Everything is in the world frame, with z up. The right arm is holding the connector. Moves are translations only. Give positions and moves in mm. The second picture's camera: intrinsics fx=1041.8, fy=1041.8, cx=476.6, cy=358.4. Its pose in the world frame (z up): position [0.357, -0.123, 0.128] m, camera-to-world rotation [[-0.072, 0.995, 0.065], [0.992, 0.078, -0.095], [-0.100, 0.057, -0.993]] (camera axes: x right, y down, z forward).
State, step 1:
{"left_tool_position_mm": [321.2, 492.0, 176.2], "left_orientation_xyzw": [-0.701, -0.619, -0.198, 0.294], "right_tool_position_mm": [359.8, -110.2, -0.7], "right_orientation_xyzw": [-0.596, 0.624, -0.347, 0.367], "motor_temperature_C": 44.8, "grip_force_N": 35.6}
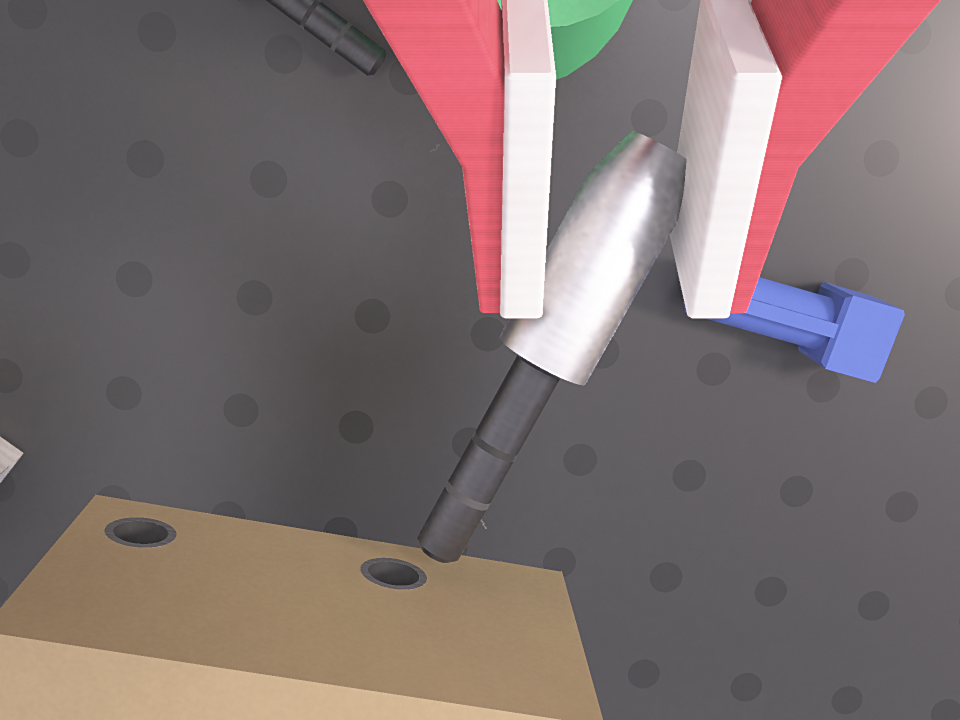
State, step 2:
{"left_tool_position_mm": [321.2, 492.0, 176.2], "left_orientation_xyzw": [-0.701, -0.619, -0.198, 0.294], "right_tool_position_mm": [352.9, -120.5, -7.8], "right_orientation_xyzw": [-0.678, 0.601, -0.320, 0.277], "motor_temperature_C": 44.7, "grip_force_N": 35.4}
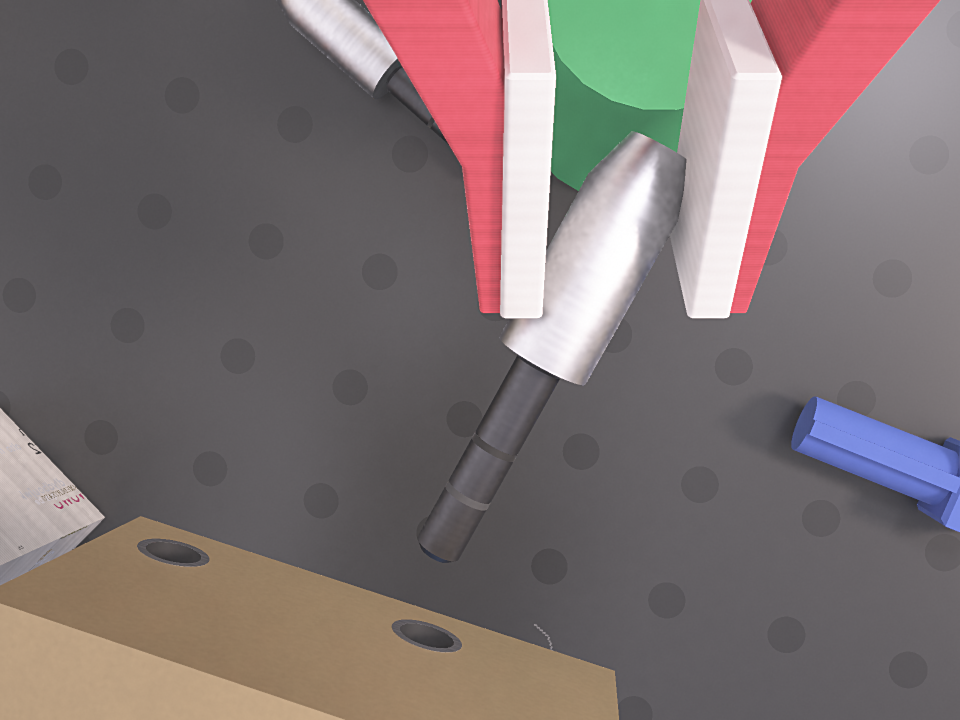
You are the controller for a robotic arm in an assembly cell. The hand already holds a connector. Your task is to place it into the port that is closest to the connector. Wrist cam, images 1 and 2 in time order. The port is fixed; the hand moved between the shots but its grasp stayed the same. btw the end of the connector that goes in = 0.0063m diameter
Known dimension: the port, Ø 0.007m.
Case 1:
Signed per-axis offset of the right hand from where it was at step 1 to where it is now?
[-6.9, -10.3, -7.1]
